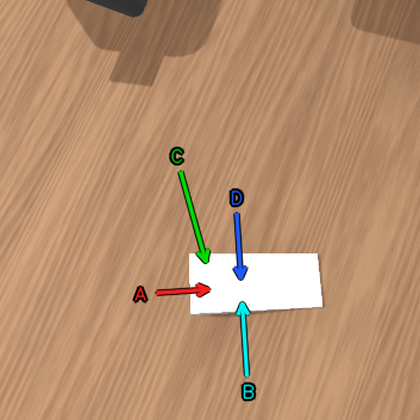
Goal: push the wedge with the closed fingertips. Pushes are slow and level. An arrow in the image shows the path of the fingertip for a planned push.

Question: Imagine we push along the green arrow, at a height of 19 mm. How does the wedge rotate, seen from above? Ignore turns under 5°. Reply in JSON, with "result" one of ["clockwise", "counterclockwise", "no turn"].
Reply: {"result": "counterclockwise"}
